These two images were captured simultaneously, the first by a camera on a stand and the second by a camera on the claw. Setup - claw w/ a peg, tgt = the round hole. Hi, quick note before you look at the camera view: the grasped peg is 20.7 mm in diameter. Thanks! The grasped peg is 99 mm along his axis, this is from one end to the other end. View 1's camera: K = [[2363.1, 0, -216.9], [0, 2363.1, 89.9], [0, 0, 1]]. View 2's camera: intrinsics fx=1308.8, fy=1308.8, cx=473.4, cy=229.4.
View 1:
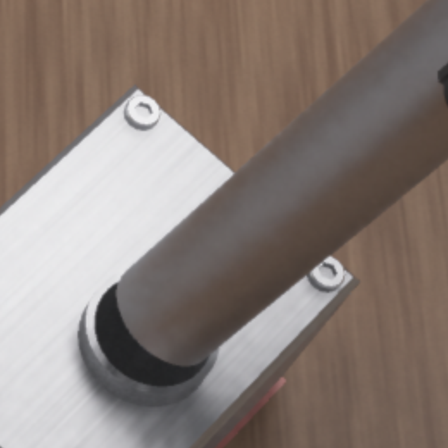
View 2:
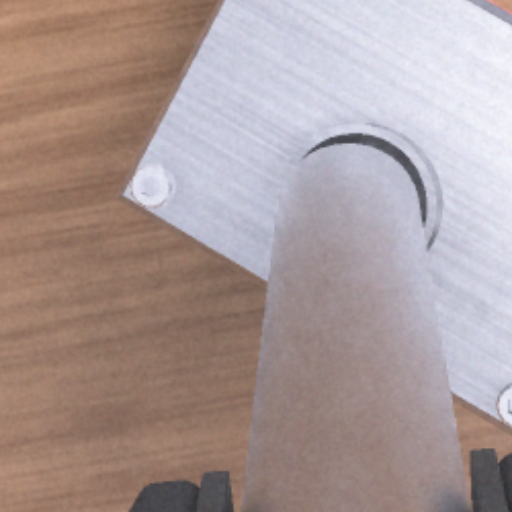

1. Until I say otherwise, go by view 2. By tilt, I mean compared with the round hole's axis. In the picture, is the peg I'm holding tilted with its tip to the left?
Yes
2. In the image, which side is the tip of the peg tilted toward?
Left
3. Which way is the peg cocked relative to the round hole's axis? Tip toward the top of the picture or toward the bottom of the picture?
Up
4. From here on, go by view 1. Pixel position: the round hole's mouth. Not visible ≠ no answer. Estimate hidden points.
(153, 329)
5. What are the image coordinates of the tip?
(158, 320)
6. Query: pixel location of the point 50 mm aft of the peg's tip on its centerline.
(336, 167)
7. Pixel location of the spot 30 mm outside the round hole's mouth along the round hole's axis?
(203, 256)
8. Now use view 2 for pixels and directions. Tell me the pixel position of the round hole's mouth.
(355, 205)
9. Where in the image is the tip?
(348, 206)
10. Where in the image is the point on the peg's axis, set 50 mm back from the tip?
(352, 362)
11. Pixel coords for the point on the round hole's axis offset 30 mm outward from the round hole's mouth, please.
(302, 219)
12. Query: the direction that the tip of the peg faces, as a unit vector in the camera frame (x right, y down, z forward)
[-0.10, -0.37, 0.92]
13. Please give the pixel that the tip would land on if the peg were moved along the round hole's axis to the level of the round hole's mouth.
(355, 204)
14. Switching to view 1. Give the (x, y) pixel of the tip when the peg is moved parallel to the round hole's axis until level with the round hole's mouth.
(152, 329)
